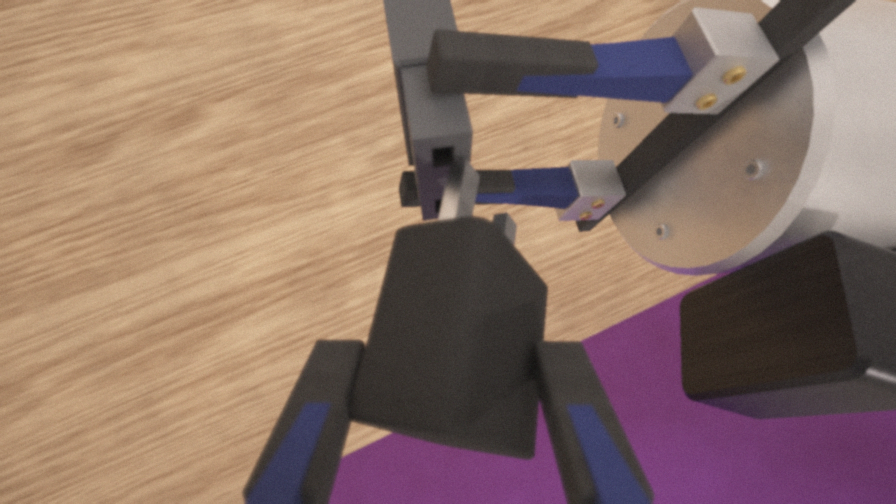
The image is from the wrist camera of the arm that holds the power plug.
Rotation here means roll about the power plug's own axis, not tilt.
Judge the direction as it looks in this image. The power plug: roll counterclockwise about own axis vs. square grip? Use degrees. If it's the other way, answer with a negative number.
31
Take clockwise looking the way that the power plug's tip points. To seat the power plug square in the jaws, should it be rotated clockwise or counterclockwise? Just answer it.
clockwise
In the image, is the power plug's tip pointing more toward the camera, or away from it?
away
